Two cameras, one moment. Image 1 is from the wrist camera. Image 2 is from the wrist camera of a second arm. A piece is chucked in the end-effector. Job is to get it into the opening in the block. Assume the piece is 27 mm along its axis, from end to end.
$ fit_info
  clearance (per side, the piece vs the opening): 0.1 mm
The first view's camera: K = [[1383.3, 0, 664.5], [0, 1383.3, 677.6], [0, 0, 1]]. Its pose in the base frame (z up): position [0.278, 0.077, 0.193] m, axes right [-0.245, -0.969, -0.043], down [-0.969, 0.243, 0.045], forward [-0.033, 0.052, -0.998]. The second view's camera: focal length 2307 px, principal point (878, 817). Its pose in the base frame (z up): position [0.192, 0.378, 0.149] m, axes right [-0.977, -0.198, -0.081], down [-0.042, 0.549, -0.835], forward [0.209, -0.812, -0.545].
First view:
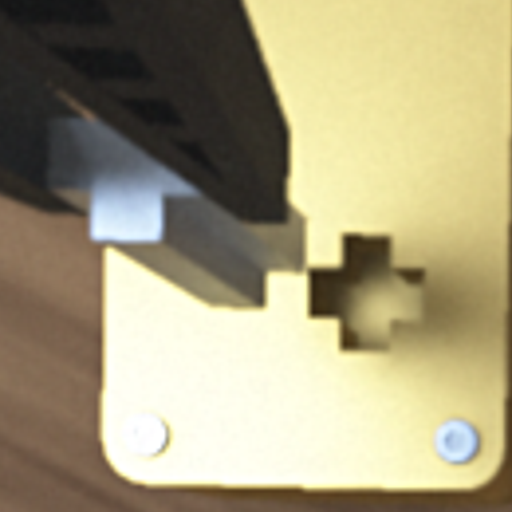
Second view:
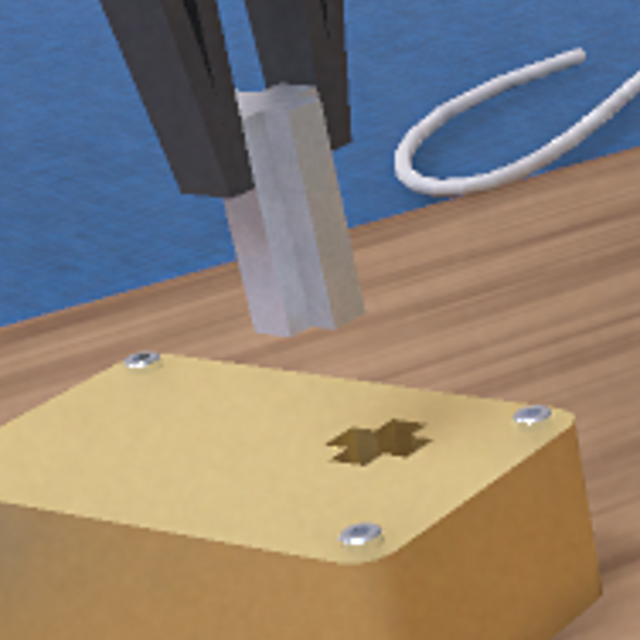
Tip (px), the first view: (241, 243)
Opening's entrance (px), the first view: (365, 293)
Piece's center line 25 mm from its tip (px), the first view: (141, 166)
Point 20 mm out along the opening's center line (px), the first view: (316, 249)
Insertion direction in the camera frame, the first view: [0.04, -0.04, 1.00]
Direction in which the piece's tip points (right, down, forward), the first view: [0.04, -0.04, 1.00]
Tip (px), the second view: (308, 315)
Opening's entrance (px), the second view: (379, 442)
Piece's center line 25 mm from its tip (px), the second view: (264, 121)
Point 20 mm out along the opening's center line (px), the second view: (348, 301)
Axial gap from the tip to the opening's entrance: 20.9 mm
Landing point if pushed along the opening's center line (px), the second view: (342, 464)
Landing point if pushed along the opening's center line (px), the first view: (302, 290)

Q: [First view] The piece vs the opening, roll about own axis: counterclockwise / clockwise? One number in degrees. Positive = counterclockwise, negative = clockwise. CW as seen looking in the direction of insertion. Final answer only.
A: -2

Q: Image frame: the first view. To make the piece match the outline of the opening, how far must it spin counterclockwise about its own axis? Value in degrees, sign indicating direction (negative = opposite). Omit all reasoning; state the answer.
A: +2

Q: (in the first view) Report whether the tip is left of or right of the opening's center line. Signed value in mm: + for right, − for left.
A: -7.7

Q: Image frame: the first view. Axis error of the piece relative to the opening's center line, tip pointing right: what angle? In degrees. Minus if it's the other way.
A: 0
